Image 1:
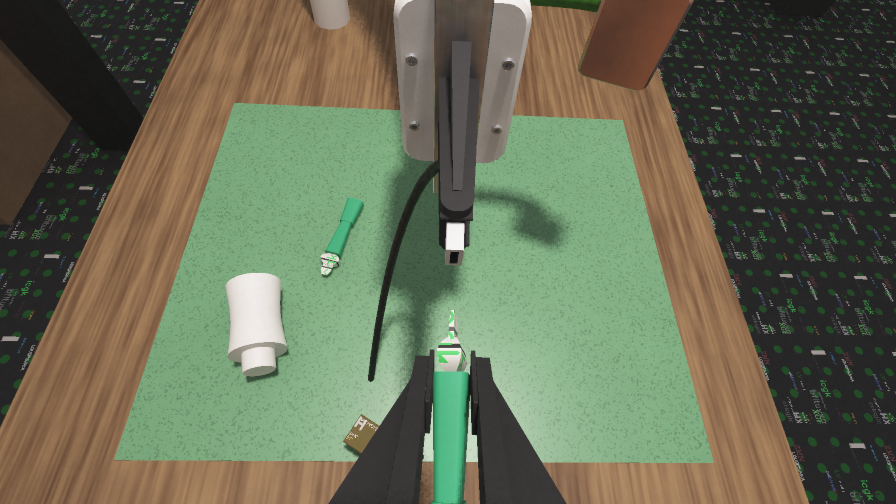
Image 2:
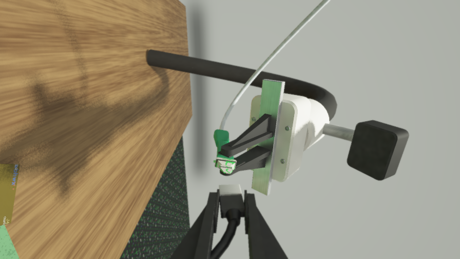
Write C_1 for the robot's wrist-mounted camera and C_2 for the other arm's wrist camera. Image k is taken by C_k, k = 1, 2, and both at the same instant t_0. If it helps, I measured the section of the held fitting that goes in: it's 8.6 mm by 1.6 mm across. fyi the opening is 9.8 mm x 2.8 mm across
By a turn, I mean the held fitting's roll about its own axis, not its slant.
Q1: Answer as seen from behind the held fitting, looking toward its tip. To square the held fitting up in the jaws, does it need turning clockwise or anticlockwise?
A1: clockwise
